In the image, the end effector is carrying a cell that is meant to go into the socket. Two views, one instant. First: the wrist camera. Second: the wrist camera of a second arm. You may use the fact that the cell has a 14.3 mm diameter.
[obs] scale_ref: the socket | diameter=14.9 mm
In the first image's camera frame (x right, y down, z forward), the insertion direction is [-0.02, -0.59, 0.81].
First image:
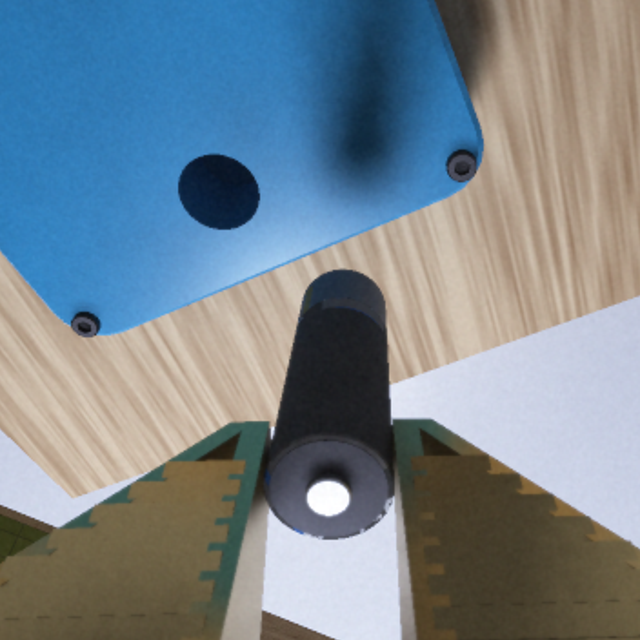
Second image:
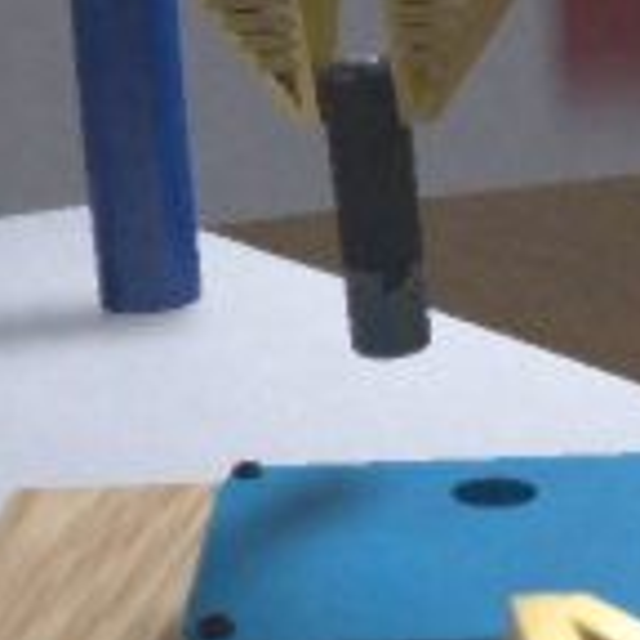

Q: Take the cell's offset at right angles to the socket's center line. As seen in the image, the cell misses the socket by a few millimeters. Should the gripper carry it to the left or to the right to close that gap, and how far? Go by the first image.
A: To the left, 25.2 mm

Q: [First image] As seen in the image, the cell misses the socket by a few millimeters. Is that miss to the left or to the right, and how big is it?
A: To the right, 25.2 mm

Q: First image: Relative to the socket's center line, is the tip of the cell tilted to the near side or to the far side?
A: far side

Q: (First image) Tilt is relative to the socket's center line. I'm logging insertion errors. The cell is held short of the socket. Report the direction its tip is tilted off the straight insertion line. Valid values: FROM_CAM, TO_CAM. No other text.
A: FROM_CAM

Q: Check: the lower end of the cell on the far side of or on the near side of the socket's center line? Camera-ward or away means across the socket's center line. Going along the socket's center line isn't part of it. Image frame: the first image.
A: far side

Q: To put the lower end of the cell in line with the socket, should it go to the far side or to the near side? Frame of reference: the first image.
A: near side

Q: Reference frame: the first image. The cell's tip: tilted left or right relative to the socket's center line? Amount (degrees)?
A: right, 3 deg

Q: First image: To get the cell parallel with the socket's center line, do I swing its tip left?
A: yes
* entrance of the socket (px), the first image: (219, 193)
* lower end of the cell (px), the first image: (343, 308)
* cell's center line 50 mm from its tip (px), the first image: (329, 490)
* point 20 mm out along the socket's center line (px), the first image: (199, 245)
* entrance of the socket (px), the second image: (494, 492)
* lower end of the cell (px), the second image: (391, 344)
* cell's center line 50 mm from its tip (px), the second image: (362, 65)
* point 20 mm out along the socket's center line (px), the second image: (493, 376)
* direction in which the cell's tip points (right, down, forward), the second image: [0.12, 0.88, 0.47]
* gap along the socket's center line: 20.8 mm
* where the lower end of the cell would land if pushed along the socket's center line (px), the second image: (395, 456)
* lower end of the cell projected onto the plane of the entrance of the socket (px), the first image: (346, 249)

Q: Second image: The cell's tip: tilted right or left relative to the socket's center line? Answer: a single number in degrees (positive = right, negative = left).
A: +3

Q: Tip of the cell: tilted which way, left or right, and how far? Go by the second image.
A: 3° to the right
